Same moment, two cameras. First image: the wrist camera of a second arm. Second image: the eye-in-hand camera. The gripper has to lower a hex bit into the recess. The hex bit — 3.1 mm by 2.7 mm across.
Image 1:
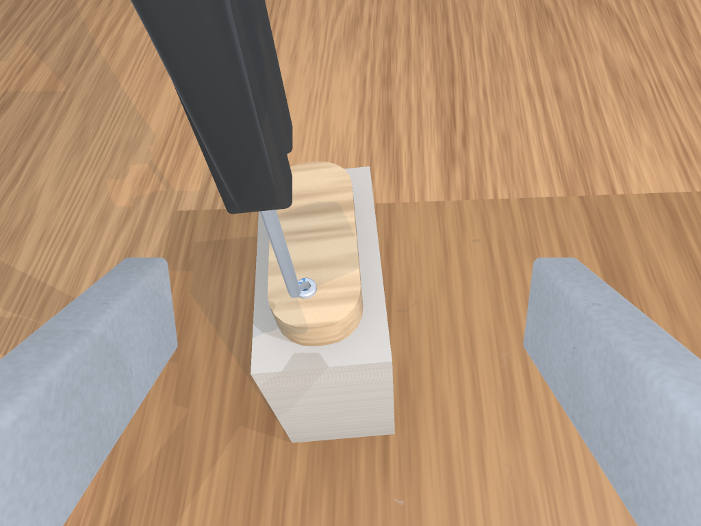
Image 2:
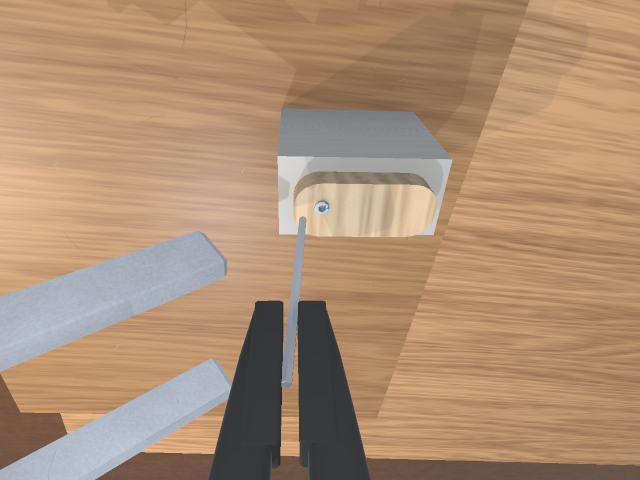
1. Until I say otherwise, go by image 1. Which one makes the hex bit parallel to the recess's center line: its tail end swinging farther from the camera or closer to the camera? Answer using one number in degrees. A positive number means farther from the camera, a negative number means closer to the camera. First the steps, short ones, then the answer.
Tip at [294, 293]
30 mm back along its center line: [272, 224]
If it were straight, that would be at [269, 215]
The difference has a component of 9.0 px closer to the camera
At about 3.79 px/mm, that's 9.0 / 3.79 = 2.4 mm
Its tail end leans asin(2.4 / 30) = 5° that way, so its tip points farther from the camera
So: +5
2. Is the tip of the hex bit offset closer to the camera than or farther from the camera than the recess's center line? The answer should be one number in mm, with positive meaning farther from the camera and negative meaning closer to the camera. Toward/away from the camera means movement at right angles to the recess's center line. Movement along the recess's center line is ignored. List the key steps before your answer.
Image 1: tip at [294, 293], recess at [304, 286]
Image 2: tip at [302, 219], recess at [322, 208]
Let g be the gap along the axis, d the offset away from image 1's camera, and s the offset to the right in image 1
s ≈ -3.0 mm
In image 1 it looks -1.0 mm out along the axis: 0.55 g + 0.84 d + 0.02 s = -1.0
In image 2 it looks -7.9 mm across the axis (right is positive): 1.0 d + 0.09 s = -7.9
Solving: g = 9.9 mm, d = -7.6 mm
So: -7.6
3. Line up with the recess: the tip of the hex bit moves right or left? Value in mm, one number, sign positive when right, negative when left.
+3.0
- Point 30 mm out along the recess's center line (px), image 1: [284, 215]
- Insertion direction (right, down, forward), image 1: [0.08, 0.56, 0.82]
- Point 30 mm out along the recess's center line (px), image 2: [327, 251]
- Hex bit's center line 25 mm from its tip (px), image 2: [298, 259]
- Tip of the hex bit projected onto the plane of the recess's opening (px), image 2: [302, 206]
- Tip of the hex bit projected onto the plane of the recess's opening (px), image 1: [301, 312]
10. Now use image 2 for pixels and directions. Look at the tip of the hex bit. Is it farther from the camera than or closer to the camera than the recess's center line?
Closer
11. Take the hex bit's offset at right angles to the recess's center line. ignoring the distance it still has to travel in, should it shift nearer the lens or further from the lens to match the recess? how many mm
further from the lens, 1.9 mm
